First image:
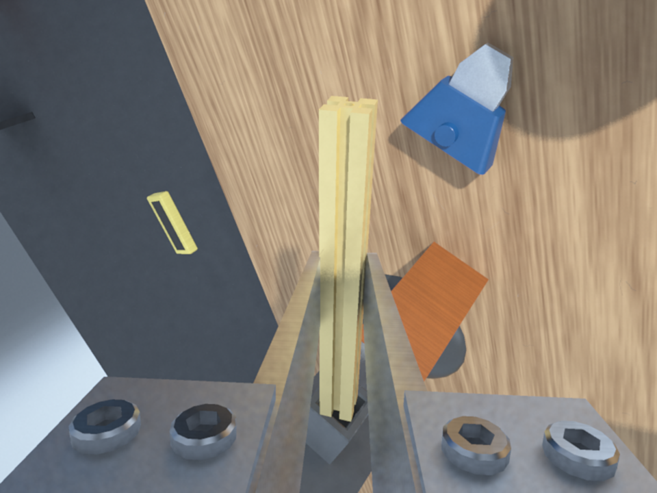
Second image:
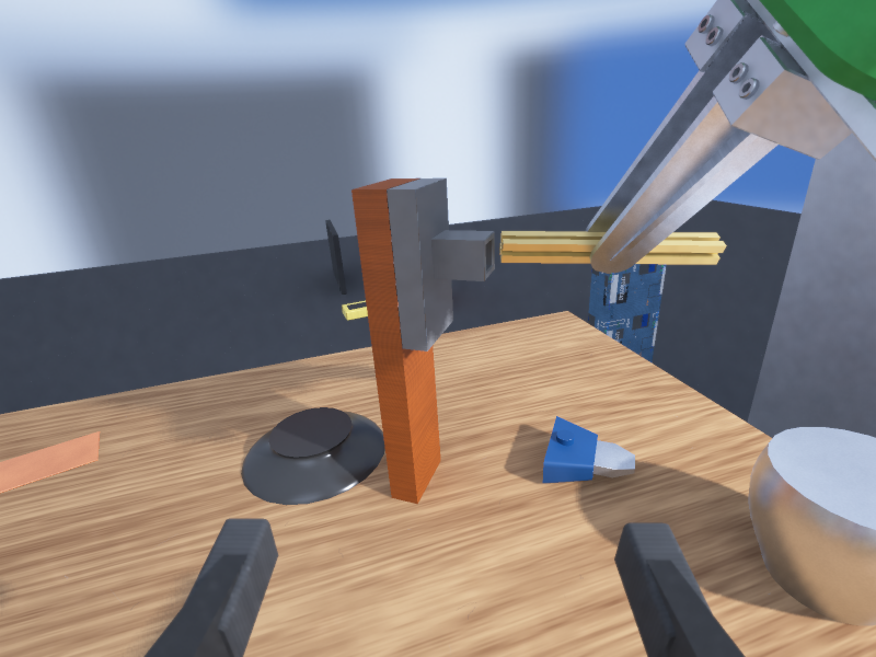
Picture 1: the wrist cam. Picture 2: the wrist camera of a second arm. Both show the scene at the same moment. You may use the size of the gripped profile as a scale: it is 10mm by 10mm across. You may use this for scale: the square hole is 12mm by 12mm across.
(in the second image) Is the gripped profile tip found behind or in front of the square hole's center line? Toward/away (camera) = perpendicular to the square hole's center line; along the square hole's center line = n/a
In front

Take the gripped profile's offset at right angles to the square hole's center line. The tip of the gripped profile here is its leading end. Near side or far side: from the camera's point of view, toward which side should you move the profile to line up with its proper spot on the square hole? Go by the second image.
Far side

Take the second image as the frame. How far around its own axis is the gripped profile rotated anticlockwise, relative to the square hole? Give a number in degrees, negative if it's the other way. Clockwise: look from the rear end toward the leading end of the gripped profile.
20
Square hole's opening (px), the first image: (342, 401)
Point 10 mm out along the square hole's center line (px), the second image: (511, 256)
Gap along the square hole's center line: 5.3 mm

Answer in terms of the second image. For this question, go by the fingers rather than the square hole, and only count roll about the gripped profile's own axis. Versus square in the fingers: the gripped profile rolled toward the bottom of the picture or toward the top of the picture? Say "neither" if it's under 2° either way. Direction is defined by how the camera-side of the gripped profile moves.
Up
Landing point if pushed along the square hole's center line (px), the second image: (489, 246)
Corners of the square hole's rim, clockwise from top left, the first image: (338, 377), (366, 400), (346, 427), (318, 402)

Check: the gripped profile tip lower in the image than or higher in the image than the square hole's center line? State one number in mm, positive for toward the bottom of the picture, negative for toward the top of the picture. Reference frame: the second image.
-4.2

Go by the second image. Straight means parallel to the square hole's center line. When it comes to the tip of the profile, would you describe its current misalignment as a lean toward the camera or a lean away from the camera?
Toward
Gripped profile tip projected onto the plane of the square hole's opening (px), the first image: (334, 410)
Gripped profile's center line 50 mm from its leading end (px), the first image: (343, 281)
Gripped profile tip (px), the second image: (501, 246)
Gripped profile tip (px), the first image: (339, 404)
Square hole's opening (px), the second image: (489, 255)
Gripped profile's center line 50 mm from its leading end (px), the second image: (614, 247)
